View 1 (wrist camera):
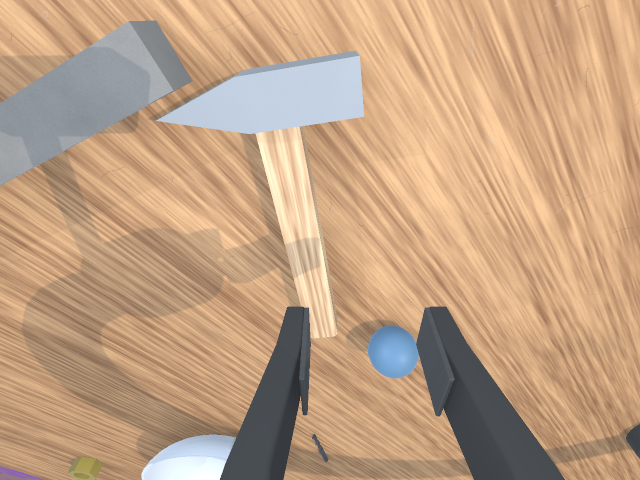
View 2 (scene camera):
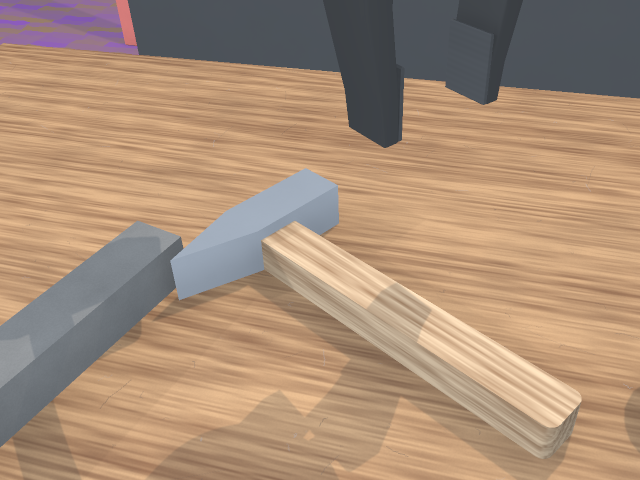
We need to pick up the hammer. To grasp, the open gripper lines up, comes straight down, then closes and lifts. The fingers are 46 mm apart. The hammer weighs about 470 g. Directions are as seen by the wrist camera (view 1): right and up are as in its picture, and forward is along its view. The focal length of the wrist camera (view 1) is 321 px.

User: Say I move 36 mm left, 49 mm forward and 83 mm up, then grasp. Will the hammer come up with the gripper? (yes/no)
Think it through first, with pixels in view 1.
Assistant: Open fingertips: (250, 158) and (330, 157)
Their height above the table: 10 mm
Way in: clear.
The fingers overlap it by 9 mm from their tips.
Width at the pads: 26 mm
Once gripped, the pads press on it head-on.
Weight: about 470 g
Center of mass: (282, 115), 24 mm horizontally from the middle of where it's gripped
The pads can hold that.
Answer: yes

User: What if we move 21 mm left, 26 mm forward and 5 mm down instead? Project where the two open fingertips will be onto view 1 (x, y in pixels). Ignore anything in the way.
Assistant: (269, 321) and (360, 321)

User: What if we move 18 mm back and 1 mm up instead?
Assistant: (308, 337) and (435, 337)

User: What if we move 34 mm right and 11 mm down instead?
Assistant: (390, 352) and (501, 352)

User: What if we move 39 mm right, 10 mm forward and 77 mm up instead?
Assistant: (397, 149) and (499, 148)
